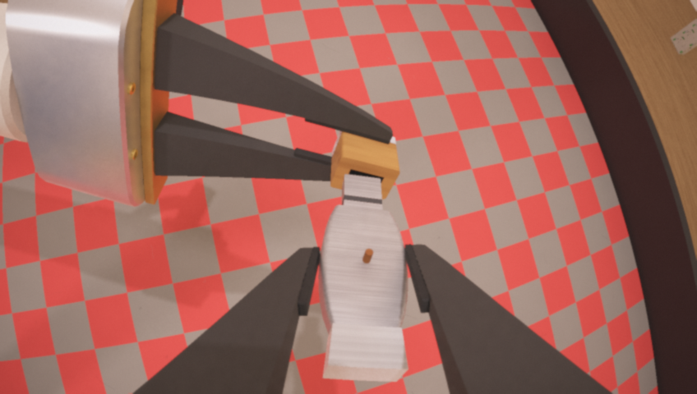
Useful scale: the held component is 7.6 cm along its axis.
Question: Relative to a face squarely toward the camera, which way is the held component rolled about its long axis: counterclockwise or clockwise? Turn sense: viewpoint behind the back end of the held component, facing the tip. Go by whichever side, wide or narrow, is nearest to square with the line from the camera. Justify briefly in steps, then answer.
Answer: Across its tip, its midline runs from [344, 179] to [377, 184]
Square to the camera, that would run from [343, 182] to [378, 181]
So it's rolled about 12° clockwise
Answer: clockwise
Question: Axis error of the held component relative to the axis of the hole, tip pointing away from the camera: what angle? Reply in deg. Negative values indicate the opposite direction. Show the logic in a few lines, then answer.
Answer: If it were straight, the held component would be seen about 43° from end-on
It's seen about 44° from end-on
Its back end leans 44 - 43 = 1° farther from the camera, so its tip points closer to the camera
Answer: -1
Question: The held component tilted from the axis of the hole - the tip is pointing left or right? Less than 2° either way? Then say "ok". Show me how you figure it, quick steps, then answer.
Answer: Tip at [361, 181]
50 mm back along its center line: [363, 294]
If it were straight, that would be at [363, 293]
The difference has a component of 0.7 px left
At about 3.23 px/mm, that's 0.7 / 3.23 = 0.2 mm
Its back end leans asin(0.2 / 50) = 0° that way
Answer: ok
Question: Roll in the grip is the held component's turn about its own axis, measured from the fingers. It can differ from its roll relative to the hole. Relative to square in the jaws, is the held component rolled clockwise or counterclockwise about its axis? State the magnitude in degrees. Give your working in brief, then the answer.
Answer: Across its tip, its midline runs from [344, 179] to [377, 184]
Square in the fingers, that would run from [343, 182] to [378, 181]
So it's rolled about 12° clockwise
Answer: clockwise, 12°
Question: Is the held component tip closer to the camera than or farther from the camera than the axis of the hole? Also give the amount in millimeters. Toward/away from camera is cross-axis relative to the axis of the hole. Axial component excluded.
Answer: closer, 5.6 mm
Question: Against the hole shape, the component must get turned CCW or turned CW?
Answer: CW
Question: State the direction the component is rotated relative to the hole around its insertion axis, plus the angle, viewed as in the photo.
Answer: counterclockwise, 8°
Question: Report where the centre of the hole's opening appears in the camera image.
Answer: [364, 179]
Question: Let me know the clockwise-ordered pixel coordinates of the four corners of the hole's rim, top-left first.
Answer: [350, 169], [384, 177], [378, 188], [345, 181]
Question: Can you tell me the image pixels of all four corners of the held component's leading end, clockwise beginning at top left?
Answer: [345, 174], [379, 178], [376, 189], [342, 185]
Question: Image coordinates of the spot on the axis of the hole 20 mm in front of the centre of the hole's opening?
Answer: [366, 215]
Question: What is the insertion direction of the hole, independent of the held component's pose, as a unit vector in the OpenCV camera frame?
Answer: [0.00, -0.71, 0.70]
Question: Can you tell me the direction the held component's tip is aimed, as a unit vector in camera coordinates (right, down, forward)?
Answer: [0.01, -0.72, 0.69]
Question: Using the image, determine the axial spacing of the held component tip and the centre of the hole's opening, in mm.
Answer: 7.6 mm
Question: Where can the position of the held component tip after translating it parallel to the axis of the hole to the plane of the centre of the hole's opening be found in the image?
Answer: [360, 169]
